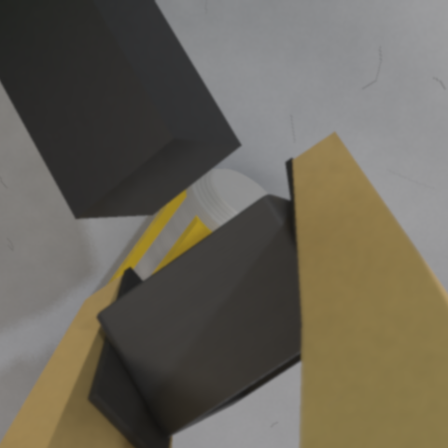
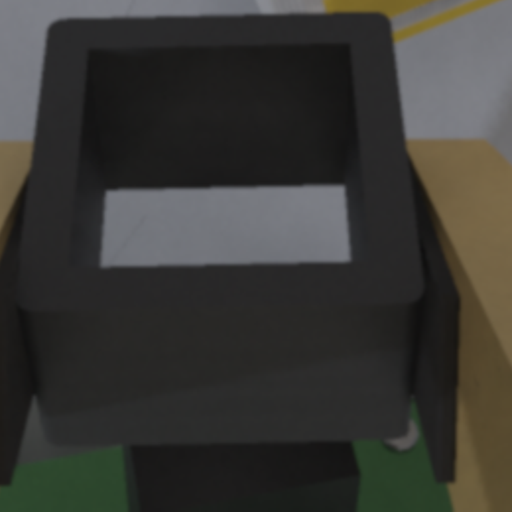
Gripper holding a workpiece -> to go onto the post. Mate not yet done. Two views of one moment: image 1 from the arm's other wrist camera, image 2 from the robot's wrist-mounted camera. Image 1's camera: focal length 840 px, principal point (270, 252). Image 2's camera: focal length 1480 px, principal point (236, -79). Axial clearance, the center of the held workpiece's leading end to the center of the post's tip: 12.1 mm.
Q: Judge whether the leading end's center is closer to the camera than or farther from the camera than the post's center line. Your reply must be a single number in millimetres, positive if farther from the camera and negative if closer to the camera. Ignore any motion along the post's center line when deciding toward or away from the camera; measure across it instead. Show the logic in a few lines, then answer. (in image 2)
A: Image 2: leading end at (225, 288), post at (230, 395)
Image 1: leading end at (215, 257), post at (162, 180)
Let g be the gap along the axis, d the offset away from image 2's camera, and s the offset to the right in image 2
s ≈ -0.4 mm
In image 2 it looks 7.9 mm out along the axis: 0.5 g + 0.87 d = 7.9
In image 1 it looks 12.1 mm out along the axis: 0.95 g + 0.3 d + 0.09 s = 12.1
Solving: g = 12.1 mm, d = 2.1 mm
Final answer: +2.1
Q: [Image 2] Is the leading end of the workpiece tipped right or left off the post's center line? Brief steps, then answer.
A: Leading end at (225, 288)
10 mm back along its center line: (221, 209)
If it were straight, that would be at (225, 211)
The difference has a component of 3.6 px left
At about 13.57 px/mm, that's 3.6 / 13.57 = 0.3 mm
Its tail end leans asin(0.3 / 10) = 2° that way, so its leading end points right
Final answer: Right
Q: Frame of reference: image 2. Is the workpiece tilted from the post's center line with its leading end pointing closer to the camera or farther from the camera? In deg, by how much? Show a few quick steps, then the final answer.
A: If it were straight, the workpiece would be seen about 34° from end-on
It's seen about 35° from end-on
Its tail end leans 35 - 34 = 1° farther from the camera, so its leading end points closer to the camera
Final answer: 1° closer
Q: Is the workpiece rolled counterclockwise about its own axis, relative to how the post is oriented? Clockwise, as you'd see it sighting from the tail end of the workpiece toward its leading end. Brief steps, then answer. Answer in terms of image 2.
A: Across its leading end, its midline runs from (56, 292) to (394, 285)
Matched to the post, that would run from (57, 319) to (389, 259)
So it's rolled about 11° clockwise
Final answer: No
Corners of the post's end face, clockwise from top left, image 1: (75, 219), (173, 138), (242, 145), (152, 215)
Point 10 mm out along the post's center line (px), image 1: (199, 245)
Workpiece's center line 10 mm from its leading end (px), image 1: (255, 321)
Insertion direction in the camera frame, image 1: [-0.50, -0.85, 0.18]
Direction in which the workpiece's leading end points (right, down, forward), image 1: [-0.53, -0.83, 0.16]
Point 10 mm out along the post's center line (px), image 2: (230, 328)
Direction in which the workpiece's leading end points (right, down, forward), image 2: [0.02, 0.75, 0.66]
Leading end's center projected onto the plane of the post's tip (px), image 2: (225, 371)
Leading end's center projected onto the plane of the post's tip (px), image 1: (171, 181)
